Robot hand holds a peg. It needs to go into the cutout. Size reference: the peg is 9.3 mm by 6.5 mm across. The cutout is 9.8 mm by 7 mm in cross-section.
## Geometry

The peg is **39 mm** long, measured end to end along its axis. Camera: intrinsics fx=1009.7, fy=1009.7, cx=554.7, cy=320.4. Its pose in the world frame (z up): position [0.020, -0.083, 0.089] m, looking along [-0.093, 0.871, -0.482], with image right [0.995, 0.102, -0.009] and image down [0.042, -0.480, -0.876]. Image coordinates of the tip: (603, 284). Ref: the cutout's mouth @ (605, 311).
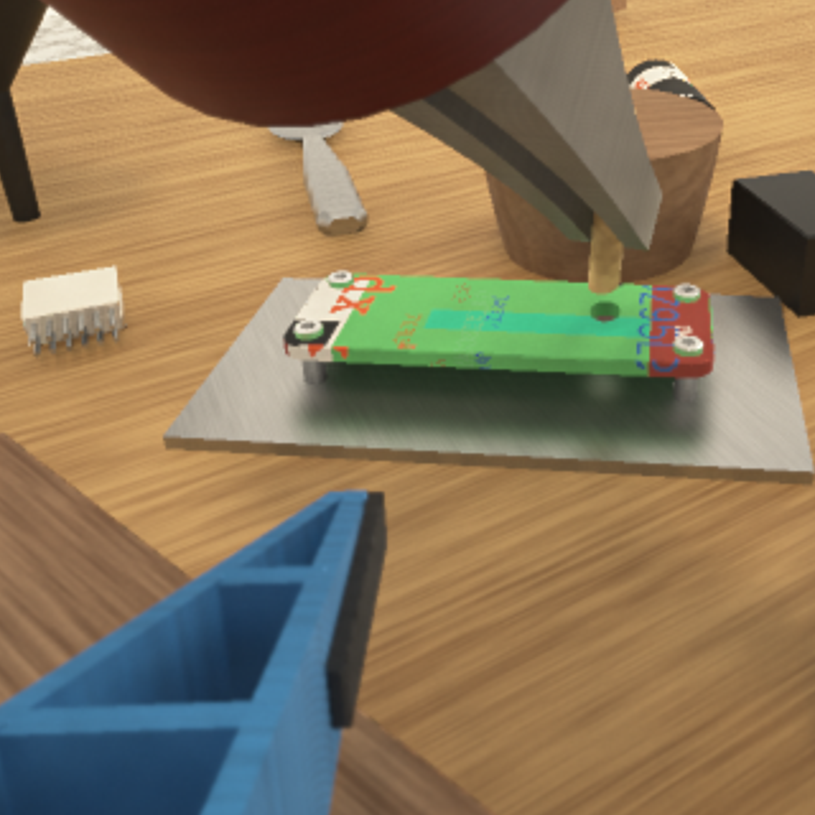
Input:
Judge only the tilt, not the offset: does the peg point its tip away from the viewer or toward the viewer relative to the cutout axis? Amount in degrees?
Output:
2.9 deg away

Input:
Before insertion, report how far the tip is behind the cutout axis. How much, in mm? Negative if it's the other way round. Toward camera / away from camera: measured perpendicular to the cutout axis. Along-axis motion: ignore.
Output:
-5

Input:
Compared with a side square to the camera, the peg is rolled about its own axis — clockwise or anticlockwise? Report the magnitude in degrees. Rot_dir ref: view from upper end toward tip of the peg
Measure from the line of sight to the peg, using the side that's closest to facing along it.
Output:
Can't tell exactly from this view: somewhere between 43.0 deg clockwise and 14.0 deg clockwise. I'd look again from closer, or from another side.

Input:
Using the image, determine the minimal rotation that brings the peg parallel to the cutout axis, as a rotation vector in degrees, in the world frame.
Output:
[-3, -4, 0]

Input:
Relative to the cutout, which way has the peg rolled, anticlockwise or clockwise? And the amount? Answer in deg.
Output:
Unclear from this view: probably between 24.0 deg clockwise and 4.0 deg anticlockwise. A closer look or another angle would help.

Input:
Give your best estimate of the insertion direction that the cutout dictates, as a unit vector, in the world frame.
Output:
[0.00, 0.00, -1.00]

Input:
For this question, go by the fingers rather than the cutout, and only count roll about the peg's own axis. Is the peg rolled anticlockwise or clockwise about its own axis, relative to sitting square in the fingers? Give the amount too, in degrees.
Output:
Hard to tell from this view: probably between 21.0 deg clockwise and 7.0 deg anticlockwise. I'd look again from closer, or from another side.

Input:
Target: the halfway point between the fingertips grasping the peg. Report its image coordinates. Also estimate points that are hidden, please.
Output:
(617, 220)

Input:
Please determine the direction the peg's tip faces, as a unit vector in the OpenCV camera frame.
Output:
[-0.06, 0.85, 0.53]

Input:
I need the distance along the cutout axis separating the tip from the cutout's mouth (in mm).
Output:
9

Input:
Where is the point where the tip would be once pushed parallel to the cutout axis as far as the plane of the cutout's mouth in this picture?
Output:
(603, 322)
